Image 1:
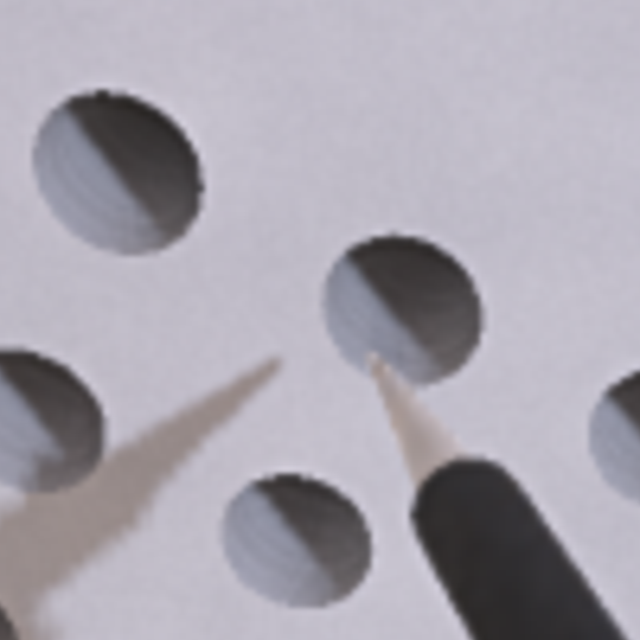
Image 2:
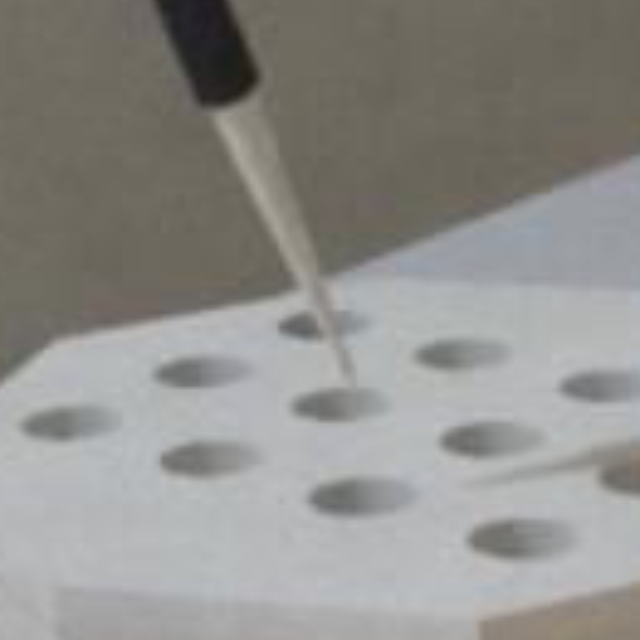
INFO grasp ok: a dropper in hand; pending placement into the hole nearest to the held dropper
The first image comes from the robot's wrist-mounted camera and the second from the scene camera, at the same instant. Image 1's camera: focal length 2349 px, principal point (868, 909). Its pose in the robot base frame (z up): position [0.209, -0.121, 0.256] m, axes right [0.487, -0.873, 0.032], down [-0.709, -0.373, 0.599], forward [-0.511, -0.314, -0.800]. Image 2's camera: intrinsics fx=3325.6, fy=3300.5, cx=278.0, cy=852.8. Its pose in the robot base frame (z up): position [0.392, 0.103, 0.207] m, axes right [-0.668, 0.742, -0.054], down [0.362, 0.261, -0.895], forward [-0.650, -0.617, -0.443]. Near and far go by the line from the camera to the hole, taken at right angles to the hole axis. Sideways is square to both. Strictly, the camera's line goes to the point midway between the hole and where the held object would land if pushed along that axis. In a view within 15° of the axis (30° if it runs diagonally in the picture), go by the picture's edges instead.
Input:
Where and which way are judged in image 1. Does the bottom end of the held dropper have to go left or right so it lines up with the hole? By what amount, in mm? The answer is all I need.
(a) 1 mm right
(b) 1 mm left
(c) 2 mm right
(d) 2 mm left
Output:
a
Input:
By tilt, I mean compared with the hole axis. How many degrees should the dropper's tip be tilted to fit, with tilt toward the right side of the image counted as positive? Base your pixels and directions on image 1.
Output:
13°
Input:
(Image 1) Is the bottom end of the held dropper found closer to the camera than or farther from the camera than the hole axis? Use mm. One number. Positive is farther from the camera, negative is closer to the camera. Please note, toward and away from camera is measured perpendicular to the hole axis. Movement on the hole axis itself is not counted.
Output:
-2
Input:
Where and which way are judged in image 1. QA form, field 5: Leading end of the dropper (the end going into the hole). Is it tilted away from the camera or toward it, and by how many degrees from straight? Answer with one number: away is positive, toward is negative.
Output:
14°
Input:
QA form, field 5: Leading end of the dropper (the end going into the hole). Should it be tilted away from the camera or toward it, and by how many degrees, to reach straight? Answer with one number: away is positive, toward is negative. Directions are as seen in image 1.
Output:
-14°
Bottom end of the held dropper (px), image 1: (373, 358)
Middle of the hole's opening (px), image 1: (402, 312)
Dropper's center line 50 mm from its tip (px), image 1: (517, 591)
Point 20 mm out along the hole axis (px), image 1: (367, 422)
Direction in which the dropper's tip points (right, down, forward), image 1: [-0.33, -0.46, 0.82]
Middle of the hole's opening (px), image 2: (362, 496)
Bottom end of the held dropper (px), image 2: (355, 388)
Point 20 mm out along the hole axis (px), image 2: (355, 325)
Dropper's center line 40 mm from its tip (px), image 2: (214, 56)
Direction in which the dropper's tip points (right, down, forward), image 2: [0.38, 0.80, 0.46]
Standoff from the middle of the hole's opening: 13 mm
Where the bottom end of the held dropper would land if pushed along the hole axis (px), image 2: (361, 503)
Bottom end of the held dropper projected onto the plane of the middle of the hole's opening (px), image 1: (397, 288)
